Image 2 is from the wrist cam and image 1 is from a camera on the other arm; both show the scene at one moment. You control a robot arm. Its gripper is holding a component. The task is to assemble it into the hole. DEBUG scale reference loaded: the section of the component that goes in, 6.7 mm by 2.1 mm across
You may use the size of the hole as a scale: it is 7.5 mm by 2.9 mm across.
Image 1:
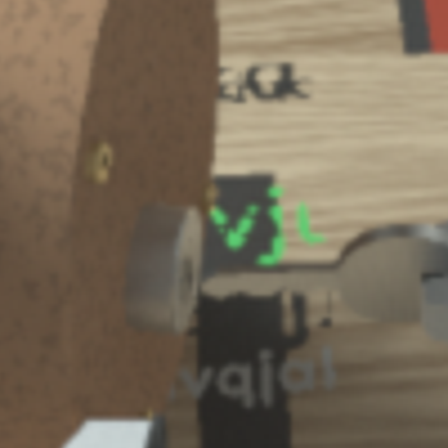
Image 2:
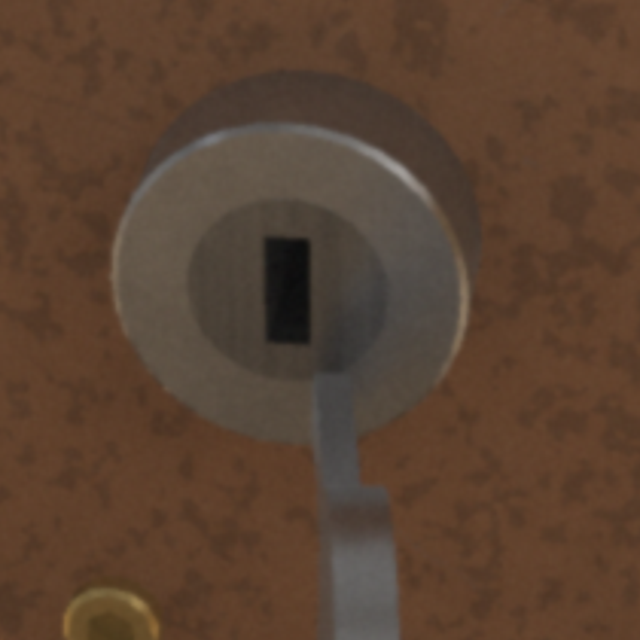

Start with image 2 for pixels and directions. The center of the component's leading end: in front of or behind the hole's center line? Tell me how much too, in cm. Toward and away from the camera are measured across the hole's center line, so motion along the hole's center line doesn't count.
behind, 0.6 cm
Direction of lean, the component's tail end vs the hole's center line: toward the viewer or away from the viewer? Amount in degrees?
toward, 4°
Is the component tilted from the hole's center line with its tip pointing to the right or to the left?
left
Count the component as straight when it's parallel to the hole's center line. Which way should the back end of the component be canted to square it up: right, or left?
It should be canted left.
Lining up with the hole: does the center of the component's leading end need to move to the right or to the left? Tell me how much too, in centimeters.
left, 0.4 cm
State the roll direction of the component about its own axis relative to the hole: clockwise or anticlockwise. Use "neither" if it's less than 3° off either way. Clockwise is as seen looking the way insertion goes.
neither
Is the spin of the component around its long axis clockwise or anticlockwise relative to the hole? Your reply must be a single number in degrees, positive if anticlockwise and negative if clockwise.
-1
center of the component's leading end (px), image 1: (202, 283)
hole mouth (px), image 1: (188, 271)
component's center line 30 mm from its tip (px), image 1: (368, 276)
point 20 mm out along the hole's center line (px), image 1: (300, 284)
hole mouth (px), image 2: (287, 290)
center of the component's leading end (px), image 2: (329, 398)
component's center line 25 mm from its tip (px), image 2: (347, 610)
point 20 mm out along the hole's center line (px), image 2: (234, 451)
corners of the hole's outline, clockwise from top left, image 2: (263, 235), (310, 237), (311, 345), (265, 342)
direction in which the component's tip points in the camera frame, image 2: [0.00, -0.39, 0.92]
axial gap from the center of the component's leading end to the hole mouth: 0.1 cm
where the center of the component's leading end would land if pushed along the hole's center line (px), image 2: (332, 387)
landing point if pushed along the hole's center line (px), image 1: (194, 282)
